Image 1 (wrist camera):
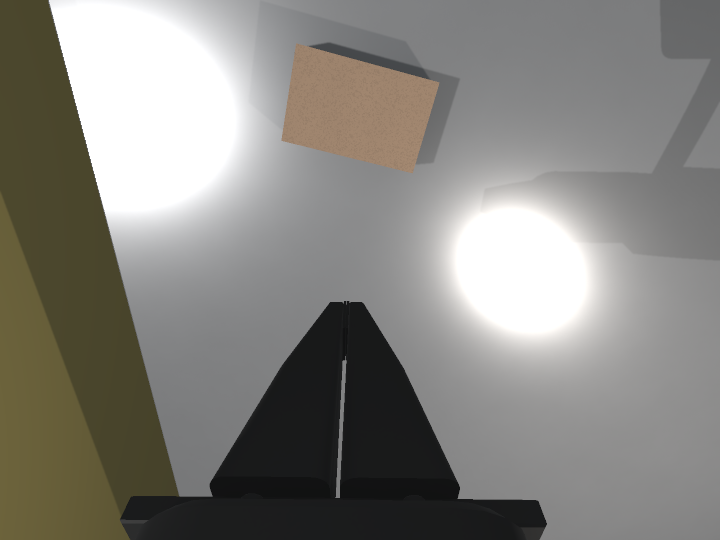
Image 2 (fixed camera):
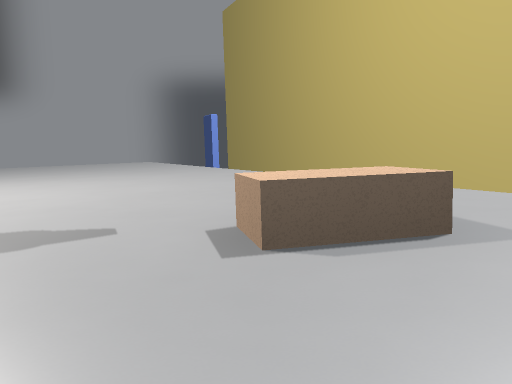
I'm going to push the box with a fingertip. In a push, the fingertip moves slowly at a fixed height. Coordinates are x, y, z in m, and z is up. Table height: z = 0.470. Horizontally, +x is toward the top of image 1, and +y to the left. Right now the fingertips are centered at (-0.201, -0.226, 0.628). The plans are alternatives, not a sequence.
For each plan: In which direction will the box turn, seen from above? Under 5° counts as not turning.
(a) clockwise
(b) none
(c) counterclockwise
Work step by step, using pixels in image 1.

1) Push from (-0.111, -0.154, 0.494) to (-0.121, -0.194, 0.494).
Center of mass: (358, 110)
Path: (237, 80) to (301, 97)
The line of the push goes through the center of mass.
That leaves almost no lever to turn it.
Answer: b

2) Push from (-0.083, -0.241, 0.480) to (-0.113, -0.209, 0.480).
Center of mass: (358, 110)
Path: (376, 31) to (326, 83)
Looking along the push, its line passes 0.026 m right of the center of mass.
Pushing on the right turns it counterclockwise.
Answer: c

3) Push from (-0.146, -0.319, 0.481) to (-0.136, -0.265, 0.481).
Center of mass: (358, 110)
Path: (486, 135) to (409, 121)
Looking along the push, its line passes 0.001 m left of the center of mass.
That leaves almost no lever to turn it.
Answer: b

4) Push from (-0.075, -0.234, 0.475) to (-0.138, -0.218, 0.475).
Center of mass: (358, 110)
Path: (364, 17) to (341, 123)
Looking along the push, its line passes 0.009 m right of the center of mass.
Pushing on the right turns it counterclockwise.
Answer: c

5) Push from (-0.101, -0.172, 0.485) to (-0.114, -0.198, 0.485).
Center of mass: (358, 110)
Path: (266, 63) to (309, 85)
The line of the push goes through the center of mass.
That leaves almost no lever to turn it.
Answer: b
